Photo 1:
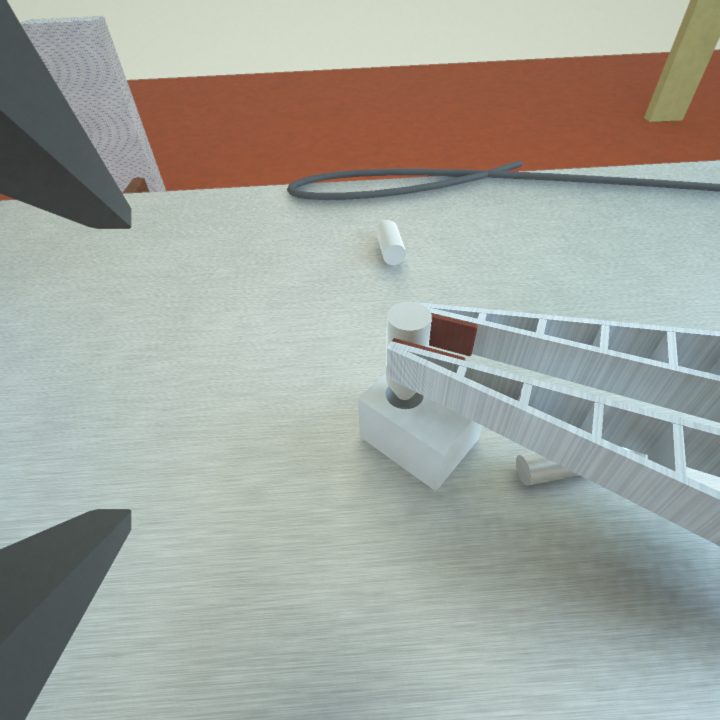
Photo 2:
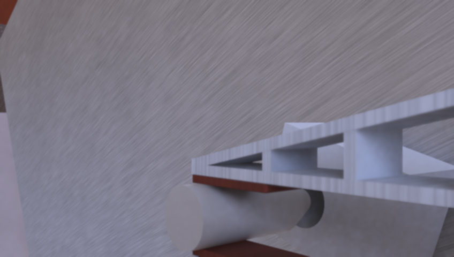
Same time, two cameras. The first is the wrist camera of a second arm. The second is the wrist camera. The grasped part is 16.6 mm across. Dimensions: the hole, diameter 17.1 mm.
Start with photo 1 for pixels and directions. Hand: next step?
It's lined up and straight, so slide it straight in.
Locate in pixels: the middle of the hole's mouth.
[404, 394]
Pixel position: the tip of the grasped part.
[404, 393]
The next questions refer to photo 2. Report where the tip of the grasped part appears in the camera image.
[301, 200]
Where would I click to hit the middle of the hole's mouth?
[302, 200]
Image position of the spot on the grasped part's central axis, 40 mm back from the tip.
[199, 215]
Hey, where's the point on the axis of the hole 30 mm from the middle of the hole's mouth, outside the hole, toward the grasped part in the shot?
[229, 211]
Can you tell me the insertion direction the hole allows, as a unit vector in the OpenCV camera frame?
[0.77, 0.00, 0.64]
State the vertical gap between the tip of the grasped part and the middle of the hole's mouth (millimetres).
0 mm
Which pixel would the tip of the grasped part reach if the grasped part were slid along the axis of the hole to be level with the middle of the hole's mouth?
[302, 200]
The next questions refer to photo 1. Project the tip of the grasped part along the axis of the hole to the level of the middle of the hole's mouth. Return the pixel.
[404, 393]
